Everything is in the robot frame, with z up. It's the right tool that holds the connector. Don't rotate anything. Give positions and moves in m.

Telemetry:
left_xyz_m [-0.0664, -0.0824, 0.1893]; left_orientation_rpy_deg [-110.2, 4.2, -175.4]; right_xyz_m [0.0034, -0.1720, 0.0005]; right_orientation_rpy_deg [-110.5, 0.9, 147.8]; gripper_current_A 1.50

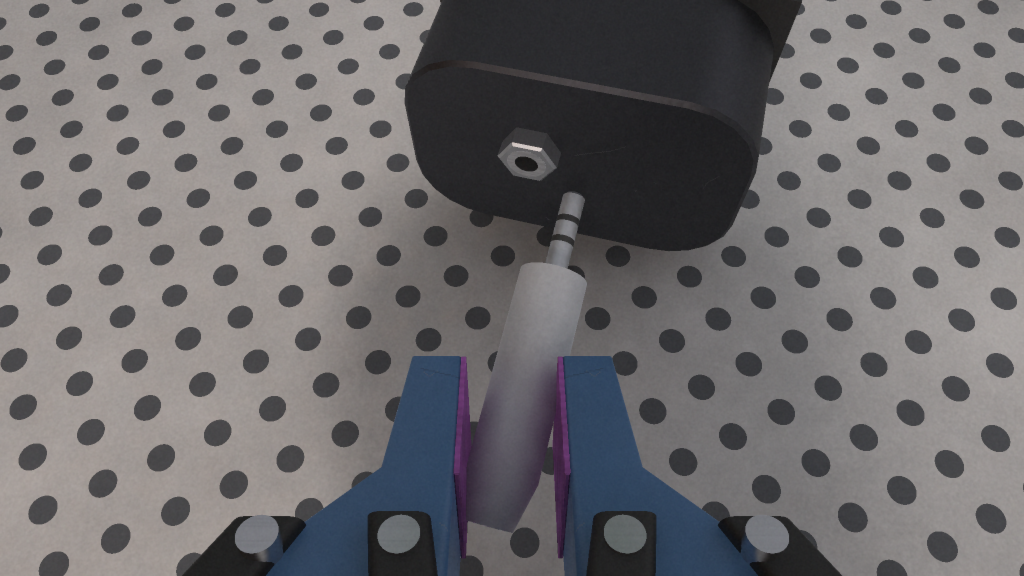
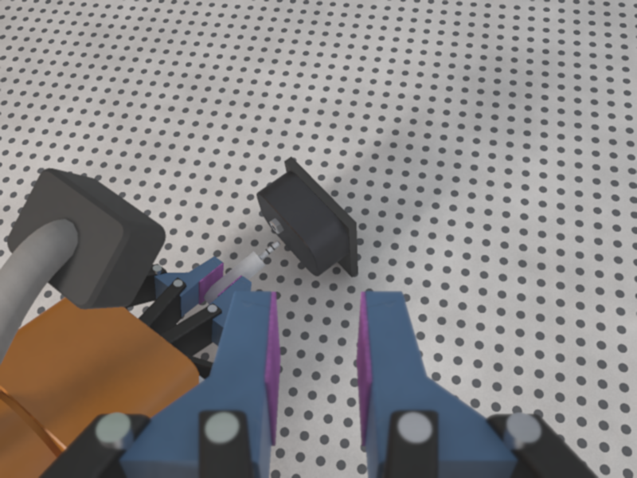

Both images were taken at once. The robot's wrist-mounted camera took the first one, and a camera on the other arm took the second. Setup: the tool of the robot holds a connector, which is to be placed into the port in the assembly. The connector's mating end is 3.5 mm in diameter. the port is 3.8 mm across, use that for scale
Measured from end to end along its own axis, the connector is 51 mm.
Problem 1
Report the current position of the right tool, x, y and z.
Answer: [0.0034, -0.1720, 0.0005]

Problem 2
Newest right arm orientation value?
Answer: [-110.5, 0.9, 147.8]
